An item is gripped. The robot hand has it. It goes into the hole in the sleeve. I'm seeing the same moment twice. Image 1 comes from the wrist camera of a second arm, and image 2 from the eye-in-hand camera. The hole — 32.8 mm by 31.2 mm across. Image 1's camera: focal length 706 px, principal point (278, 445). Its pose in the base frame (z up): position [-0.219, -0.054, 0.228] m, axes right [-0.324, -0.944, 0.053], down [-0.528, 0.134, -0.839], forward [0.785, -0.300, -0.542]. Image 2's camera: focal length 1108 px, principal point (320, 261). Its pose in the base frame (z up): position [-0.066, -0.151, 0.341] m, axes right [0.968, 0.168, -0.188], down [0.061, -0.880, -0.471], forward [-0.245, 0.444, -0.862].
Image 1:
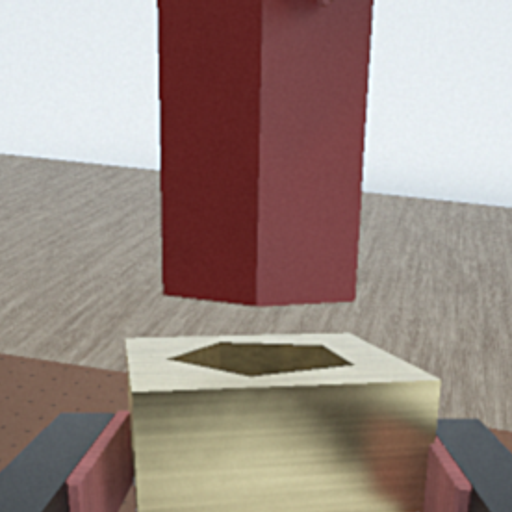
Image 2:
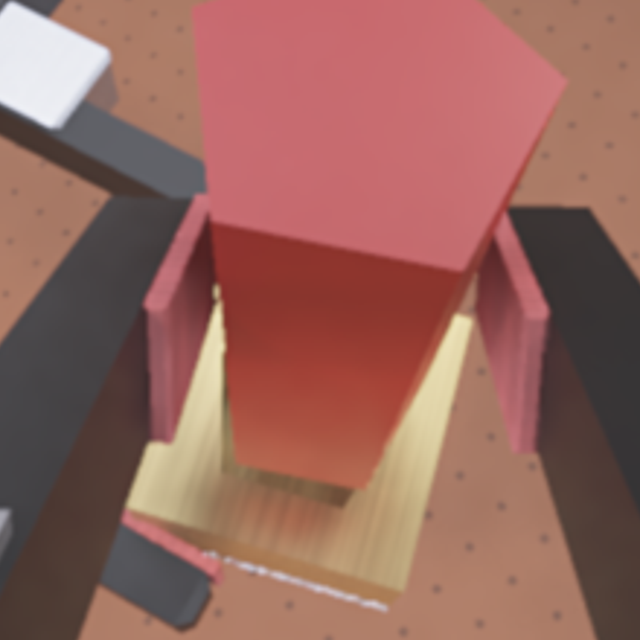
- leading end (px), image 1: (259, 295)
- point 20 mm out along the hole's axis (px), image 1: (263, 239)
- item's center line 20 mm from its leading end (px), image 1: (262, 172)
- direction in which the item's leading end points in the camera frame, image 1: [-0.03, 0.95, 0.31]
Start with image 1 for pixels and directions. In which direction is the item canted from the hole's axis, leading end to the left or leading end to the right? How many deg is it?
left, 0.9°
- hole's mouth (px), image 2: (306, 409)
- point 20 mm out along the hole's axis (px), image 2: (312, 372)
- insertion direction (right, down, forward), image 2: [-0.06, 0.40, 0.92]
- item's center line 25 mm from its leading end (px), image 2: (326, 339)
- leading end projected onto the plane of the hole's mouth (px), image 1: (259, 355)
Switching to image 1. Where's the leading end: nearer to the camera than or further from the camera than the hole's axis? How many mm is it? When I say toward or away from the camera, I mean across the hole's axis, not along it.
further, 1.1 mm
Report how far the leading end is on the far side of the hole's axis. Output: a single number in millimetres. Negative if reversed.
1.1
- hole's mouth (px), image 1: (263, 356)
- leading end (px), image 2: (318, 390)
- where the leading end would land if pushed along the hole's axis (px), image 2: (314, 409)
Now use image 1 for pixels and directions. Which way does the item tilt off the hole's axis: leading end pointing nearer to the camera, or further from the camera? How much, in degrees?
0.0°
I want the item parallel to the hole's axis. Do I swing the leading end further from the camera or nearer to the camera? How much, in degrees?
0.0°
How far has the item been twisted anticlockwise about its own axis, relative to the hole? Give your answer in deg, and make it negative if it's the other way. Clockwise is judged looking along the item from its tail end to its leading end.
5.0
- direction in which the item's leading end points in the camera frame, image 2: [-0.05, 0.38, 0.92]
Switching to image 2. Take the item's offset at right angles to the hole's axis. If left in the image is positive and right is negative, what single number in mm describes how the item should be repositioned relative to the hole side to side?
+1.3 mm
